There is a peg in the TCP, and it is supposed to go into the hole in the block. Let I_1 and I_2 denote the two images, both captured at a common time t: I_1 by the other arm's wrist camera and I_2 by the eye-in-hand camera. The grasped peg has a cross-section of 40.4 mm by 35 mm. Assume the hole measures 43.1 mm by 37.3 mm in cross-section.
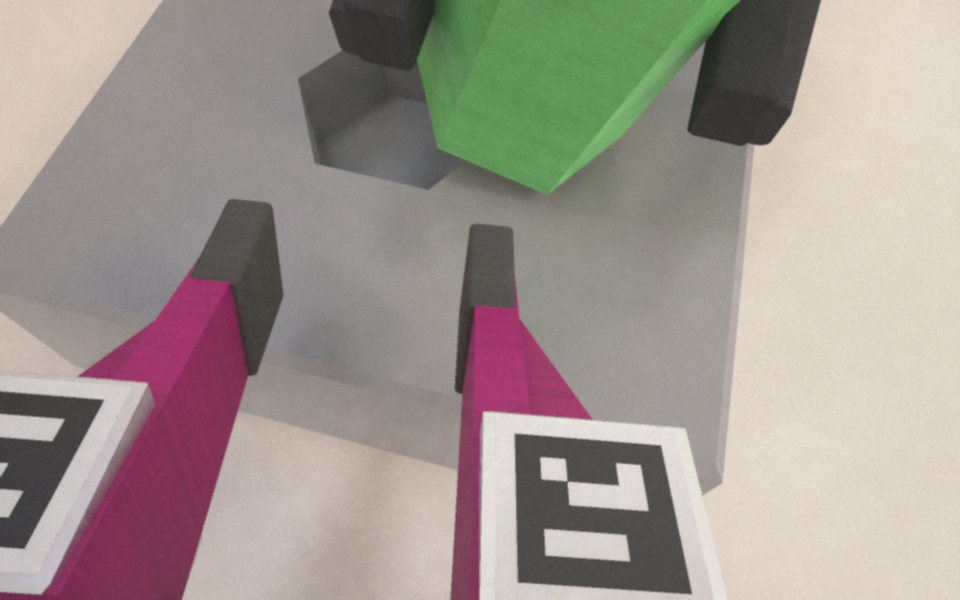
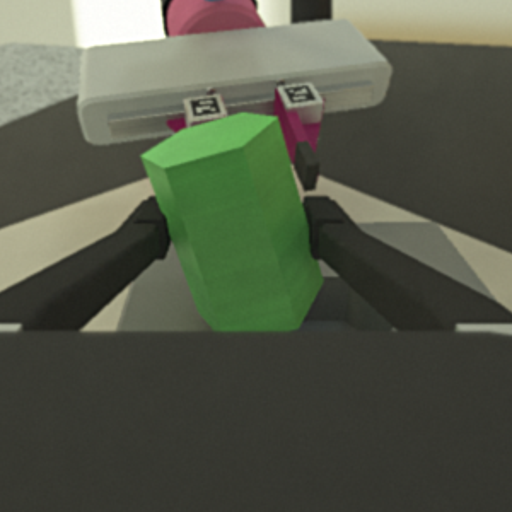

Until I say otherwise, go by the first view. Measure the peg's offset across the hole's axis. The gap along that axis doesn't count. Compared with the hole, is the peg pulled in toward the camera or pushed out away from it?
Pulled in
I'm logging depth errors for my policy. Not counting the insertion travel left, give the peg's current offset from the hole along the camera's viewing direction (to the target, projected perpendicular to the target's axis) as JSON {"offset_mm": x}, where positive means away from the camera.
{"offset_mm": -5.3}
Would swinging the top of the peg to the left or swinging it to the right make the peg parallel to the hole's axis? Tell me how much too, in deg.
Left, 15 degrees
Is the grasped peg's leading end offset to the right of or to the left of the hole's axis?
Right
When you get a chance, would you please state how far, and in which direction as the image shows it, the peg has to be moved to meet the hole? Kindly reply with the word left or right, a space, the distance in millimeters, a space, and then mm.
left 21.6 mm
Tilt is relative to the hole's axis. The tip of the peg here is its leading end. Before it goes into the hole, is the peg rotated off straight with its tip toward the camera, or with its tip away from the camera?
It's rotated with its tip away from the camera.
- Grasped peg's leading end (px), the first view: (519, 92)
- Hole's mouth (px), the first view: (403, 101)
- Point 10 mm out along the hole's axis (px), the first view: (398, 61)
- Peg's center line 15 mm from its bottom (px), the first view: (551, 37)
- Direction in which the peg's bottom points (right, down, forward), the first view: [-0.28, 0.31, 0.91]
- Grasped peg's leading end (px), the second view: (260, 296)
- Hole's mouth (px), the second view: (329, 314)
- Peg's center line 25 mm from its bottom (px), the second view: (237, 226)
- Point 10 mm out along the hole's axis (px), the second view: (331, 288)
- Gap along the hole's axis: 7.9 mm
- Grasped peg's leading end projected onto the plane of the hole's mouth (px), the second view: (259, 317)
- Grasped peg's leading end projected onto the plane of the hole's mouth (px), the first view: (516, 123)
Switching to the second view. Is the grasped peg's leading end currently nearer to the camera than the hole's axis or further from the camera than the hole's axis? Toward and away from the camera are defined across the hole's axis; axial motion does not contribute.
Nearer
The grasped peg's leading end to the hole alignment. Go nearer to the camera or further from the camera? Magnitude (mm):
Further, 4.4 mm
